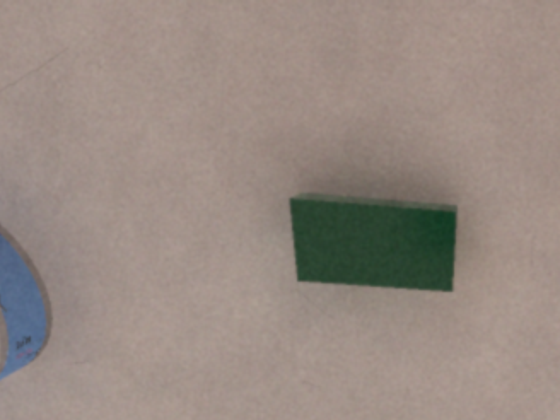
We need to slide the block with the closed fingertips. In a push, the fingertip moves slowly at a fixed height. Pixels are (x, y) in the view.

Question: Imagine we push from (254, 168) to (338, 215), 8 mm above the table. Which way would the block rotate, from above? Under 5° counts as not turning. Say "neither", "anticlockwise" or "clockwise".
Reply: neither
